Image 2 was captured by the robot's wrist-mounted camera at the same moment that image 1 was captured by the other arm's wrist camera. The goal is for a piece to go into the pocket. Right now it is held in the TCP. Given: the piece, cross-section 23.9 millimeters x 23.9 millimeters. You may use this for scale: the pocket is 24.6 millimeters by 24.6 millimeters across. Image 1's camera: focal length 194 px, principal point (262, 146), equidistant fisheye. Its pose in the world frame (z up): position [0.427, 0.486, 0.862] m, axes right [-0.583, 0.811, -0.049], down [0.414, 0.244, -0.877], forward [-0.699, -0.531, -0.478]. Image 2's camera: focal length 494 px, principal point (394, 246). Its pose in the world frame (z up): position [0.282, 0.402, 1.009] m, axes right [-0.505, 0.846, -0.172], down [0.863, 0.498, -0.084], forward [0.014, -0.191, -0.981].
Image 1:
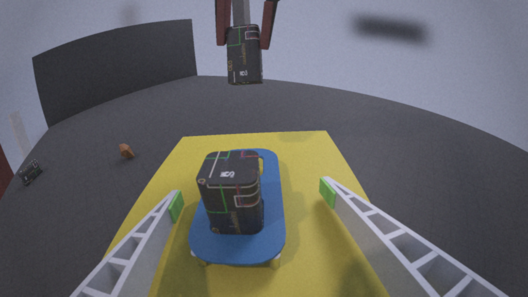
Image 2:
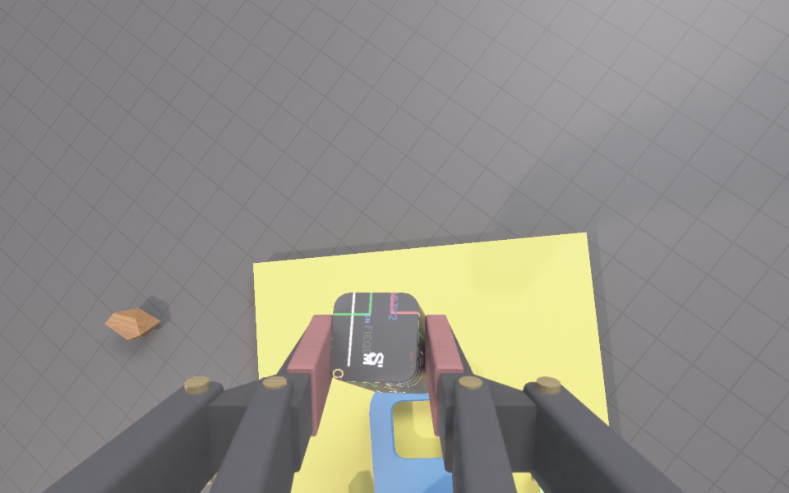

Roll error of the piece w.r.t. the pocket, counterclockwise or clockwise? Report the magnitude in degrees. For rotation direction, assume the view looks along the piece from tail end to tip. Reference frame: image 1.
clockwise, 5 degrees
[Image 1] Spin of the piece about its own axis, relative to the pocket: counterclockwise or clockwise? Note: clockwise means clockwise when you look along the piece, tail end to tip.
clockwise
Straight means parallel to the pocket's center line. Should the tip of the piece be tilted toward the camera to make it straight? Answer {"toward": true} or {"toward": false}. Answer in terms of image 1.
{"toward": false}
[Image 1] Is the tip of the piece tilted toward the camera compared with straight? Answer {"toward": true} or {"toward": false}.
{"toward": true}
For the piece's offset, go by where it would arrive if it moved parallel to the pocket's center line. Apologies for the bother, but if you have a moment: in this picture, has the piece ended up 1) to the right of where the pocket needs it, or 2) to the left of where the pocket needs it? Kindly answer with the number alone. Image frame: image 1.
1
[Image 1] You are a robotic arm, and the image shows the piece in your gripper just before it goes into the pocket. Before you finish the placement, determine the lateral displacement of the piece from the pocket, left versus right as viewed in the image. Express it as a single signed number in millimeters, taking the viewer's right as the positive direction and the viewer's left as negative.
+6.5 mm
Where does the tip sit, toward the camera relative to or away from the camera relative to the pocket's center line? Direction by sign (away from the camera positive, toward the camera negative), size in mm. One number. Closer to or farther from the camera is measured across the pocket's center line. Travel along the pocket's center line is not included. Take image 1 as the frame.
+37.0
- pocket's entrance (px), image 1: (244, 165)
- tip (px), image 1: (246, 83)
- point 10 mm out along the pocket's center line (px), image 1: (243, 152)
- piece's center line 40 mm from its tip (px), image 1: (244, 33)
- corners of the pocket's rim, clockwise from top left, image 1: (229, 156), (262, 155), (262, 175), (223, 176)
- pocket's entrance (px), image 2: (420, 430)
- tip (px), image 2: (401, 357)
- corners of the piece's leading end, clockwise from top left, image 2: (370, 322), (436, 323), (434, 394), (365, 391)
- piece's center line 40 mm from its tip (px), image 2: (375, 337)
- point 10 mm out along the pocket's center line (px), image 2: (417, 437)
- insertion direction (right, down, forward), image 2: [0.17, 0.08, 0.98]
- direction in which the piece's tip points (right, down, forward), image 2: [0.19, 0.34, 0.92]
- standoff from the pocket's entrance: 47.8 mm
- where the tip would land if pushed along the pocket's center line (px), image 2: (418, 342)
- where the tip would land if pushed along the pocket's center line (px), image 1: (250, 140)
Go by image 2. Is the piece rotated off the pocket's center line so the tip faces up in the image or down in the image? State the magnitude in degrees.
down, 15 degrees
